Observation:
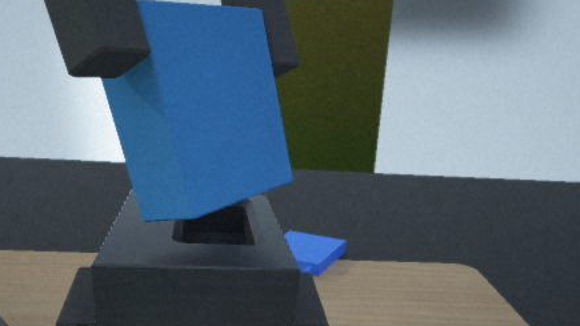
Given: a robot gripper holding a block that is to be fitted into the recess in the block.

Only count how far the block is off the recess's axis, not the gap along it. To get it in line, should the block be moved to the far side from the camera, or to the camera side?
To the far side from the camera, 14 mm.

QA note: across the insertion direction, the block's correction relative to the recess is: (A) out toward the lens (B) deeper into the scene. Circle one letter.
B

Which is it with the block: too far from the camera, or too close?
Too close to the camera, 14 mm.

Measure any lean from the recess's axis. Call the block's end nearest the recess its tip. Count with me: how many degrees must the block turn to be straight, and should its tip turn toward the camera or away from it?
9 degrees, away from the camera.

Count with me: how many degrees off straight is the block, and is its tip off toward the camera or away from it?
9 degrees, toward the camera.

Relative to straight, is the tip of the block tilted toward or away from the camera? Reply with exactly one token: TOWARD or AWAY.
TOWARD

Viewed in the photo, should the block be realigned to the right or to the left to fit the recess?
Left

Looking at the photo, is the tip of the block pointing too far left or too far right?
It's pointing too far right.

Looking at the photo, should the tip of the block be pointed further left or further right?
It should be pointed further left.
